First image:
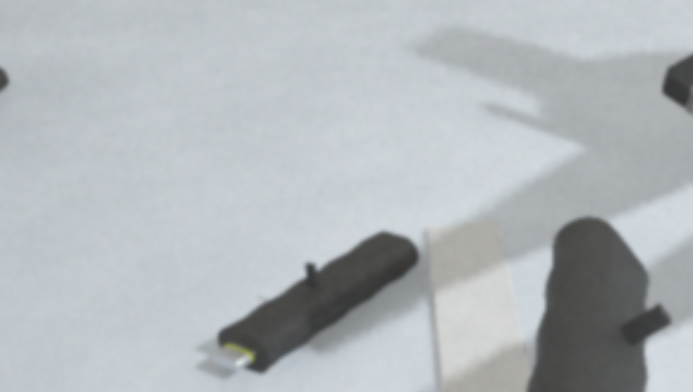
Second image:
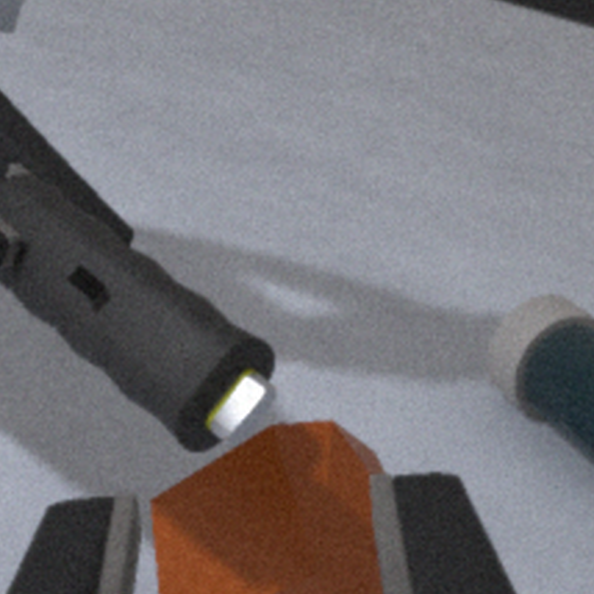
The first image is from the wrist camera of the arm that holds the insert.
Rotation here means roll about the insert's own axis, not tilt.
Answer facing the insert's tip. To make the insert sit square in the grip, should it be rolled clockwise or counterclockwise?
Counterclockwise
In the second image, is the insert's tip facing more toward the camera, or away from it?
Toward
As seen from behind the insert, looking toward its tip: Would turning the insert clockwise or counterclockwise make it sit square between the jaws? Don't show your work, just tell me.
Clockwise
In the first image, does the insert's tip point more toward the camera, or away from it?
Away
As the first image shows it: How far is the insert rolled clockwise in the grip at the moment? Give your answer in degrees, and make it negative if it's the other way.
-31.7
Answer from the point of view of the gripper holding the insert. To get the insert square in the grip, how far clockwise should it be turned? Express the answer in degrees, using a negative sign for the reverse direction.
+31.7
